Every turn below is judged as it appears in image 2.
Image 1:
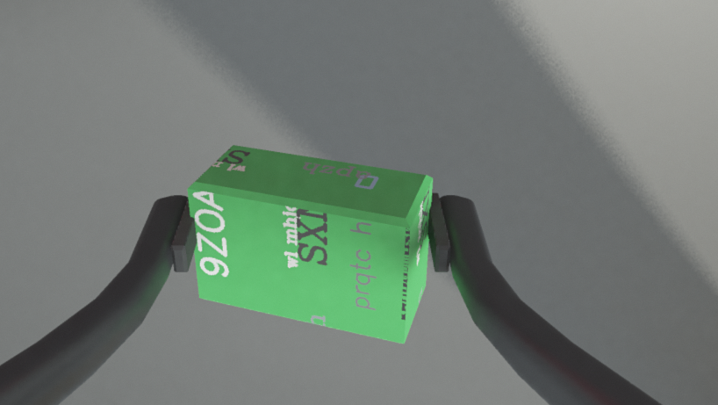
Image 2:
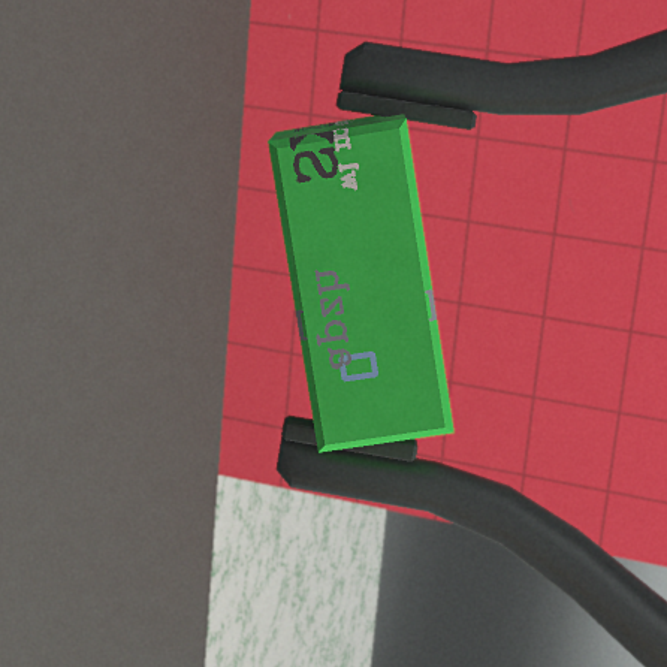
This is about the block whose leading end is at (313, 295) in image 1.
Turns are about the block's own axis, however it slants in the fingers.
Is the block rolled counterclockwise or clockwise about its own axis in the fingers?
counterclockwise
